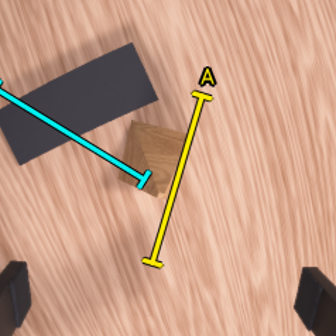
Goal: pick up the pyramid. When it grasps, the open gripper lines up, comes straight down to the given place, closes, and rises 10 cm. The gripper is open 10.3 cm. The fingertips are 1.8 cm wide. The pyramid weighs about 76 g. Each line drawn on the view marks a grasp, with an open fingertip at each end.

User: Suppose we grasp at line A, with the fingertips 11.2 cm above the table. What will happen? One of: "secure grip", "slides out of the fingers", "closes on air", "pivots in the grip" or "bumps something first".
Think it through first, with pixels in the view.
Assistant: Open fingertips: (152, 262) and (202, 95)
Way in: clear.
The fingers overlap it by 1.7 cm from their tips.
Width at the pads: 0.9 cm
Once gripped, the pads press on it about 10° from head-on.
Weight: about 76 g
Center of mass: (155, 163), 0.2 cm horizontally from the middle of where it's gripped
The pads can hold that.
Answer: secure grip
